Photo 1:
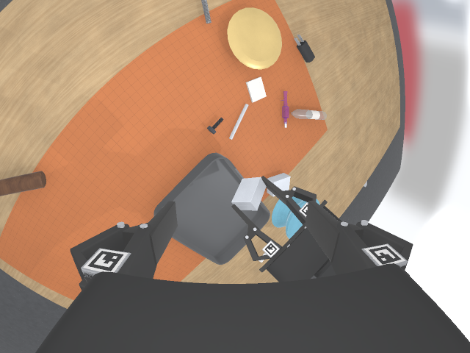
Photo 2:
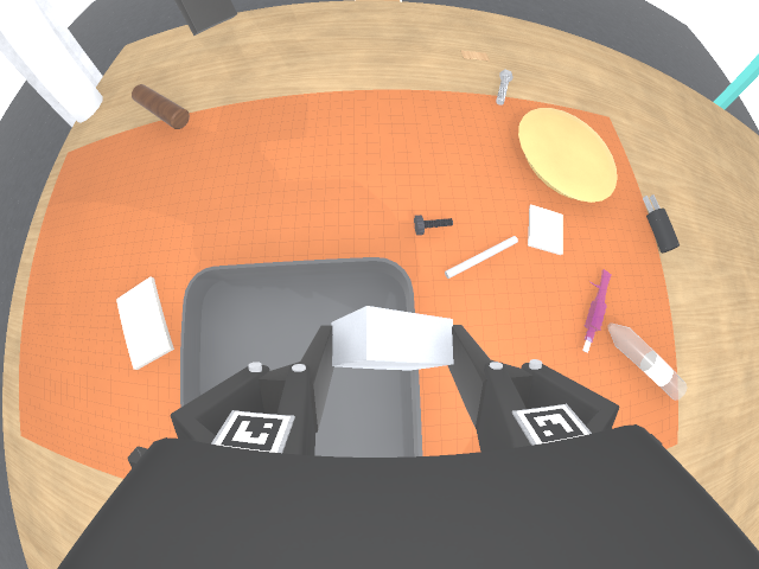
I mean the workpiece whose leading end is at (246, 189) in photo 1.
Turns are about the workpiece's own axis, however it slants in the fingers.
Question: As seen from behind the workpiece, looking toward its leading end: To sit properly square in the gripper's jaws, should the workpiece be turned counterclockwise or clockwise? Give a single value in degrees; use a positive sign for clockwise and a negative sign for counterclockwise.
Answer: -31
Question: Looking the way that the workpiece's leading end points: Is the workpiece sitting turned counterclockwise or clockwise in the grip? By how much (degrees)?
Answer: clockwise, 31°
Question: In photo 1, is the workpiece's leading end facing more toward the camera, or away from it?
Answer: toward
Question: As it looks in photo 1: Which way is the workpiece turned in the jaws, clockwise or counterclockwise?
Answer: counterclockwise
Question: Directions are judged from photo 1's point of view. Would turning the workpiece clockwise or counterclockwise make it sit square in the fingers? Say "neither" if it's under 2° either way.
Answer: clockwise
